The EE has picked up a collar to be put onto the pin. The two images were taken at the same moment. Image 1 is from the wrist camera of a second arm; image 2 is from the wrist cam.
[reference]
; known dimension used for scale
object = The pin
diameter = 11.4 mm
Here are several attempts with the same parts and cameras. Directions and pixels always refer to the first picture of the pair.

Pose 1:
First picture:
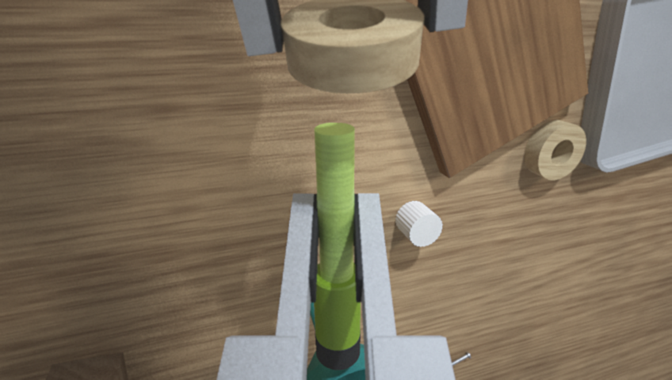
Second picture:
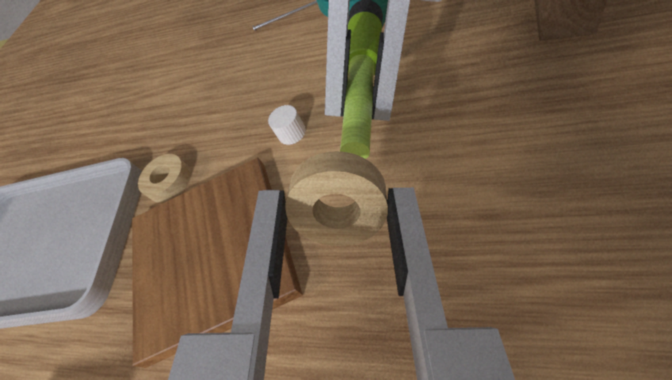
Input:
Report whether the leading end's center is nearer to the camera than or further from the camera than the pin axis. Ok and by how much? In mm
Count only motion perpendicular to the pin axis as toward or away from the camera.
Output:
further, 0.2 mm
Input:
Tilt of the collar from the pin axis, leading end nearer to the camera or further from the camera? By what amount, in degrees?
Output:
further, 16°
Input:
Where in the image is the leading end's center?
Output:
x=352, y=61

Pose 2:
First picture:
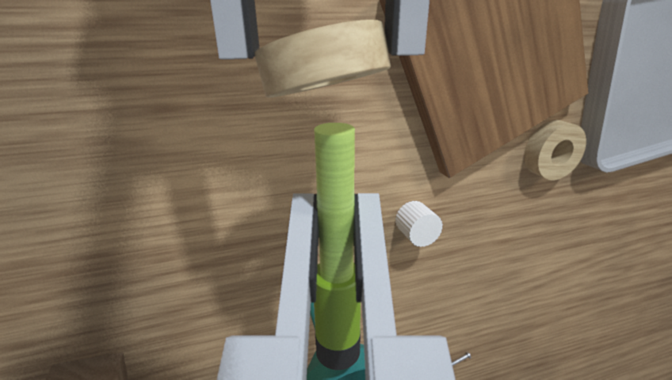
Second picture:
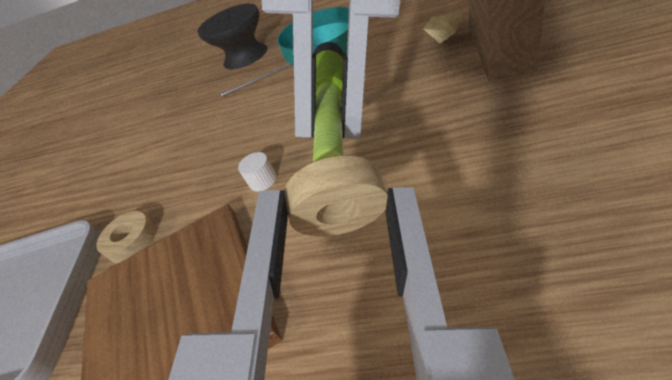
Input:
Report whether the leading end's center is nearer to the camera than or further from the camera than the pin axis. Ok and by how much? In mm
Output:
further, 0.5 mm
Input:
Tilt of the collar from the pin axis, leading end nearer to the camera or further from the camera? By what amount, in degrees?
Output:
nearer, 14°
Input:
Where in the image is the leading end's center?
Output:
x=328, y=83

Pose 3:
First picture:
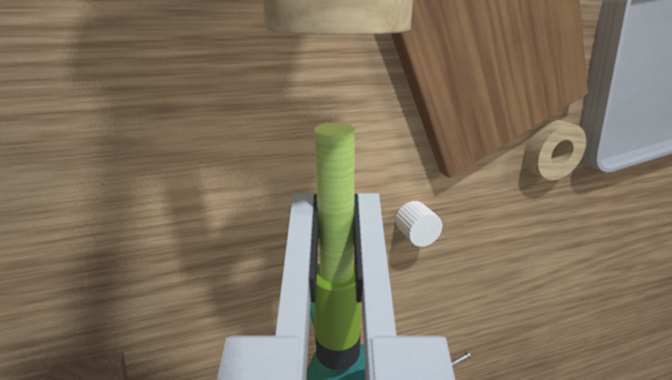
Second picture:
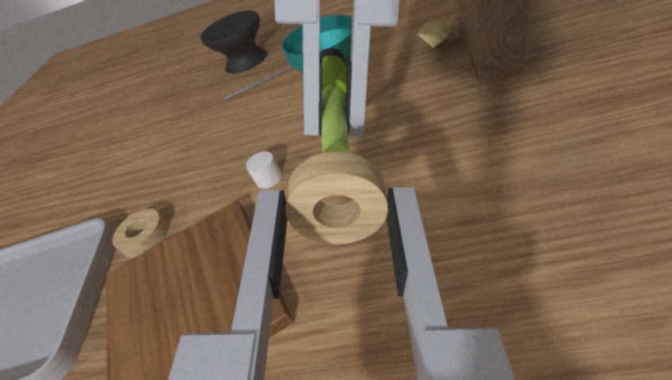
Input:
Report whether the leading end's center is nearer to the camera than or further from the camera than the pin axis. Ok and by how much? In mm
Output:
nearer, 5.6 mm
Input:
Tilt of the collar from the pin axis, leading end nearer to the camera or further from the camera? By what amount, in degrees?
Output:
0°
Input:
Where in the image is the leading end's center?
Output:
x=337, y=28
